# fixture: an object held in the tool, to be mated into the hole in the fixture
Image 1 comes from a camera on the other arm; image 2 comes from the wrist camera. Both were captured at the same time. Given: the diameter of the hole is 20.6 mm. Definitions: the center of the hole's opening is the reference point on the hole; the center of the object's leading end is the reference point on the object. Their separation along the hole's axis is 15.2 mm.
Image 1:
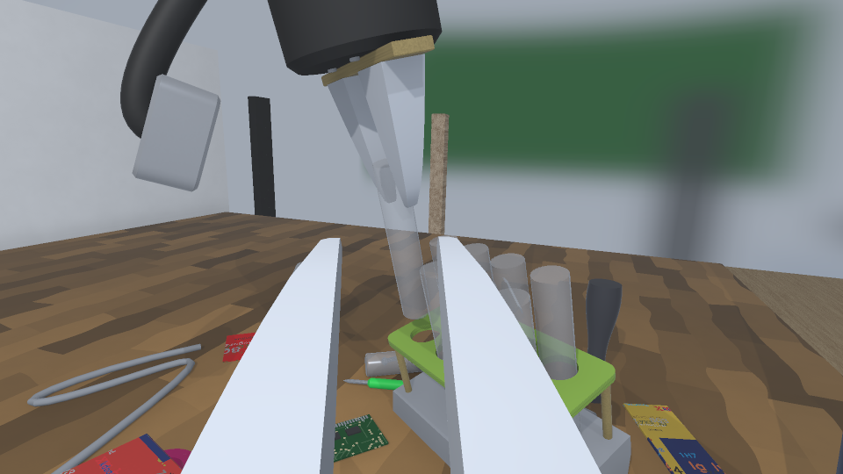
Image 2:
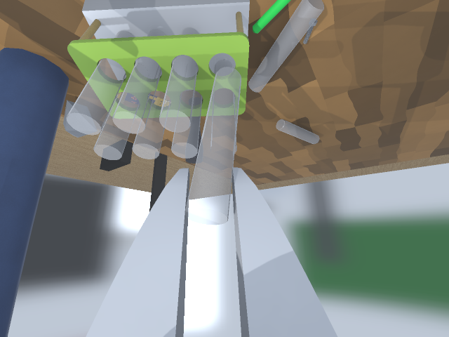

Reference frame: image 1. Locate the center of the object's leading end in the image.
(417, 311)
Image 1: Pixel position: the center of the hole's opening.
(425, 333)
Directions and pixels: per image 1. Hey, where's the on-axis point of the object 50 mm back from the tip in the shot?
(404, 245)
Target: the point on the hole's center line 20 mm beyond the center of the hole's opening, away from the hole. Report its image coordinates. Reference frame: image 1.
(419, 307)
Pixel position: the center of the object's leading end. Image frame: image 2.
(228, 78)
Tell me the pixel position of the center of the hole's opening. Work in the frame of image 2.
(222, 67)
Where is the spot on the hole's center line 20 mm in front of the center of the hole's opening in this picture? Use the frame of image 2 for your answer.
(222, 83)
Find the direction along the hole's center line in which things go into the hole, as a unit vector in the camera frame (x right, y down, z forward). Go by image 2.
[0.00, -0.84, 0.55]
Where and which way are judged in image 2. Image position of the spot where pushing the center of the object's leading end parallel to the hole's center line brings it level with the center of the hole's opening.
(228, 66)
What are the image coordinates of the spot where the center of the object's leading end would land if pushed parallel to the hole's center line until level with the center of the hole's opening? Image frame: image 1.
(421, 330)
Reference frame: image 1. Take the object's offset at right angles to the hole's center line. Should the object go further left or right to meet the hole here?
right
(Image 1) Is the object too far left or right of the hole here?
left
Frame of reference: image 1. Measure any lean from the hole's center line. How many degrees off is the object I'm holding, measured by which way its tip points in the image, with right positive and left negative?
-2°
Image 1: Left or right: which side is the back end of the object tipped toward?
Right
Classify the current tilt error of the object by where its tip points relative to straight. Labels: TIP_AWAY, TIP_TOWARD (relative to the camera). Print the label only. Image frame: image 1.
TIP_AWAY
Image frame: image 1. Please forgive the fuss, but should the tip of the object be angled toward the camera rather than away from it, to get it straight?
Yes
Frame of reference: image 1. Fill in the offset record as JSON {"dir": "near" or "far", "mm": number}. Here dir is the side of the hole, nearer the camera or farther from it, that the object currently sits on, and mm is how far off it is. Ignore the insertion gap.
{"dir": "far", "mm": 3.8}
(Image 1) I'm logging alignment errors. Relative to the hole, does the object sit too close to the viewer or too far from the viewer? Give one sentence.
It sits too far from the viewer.
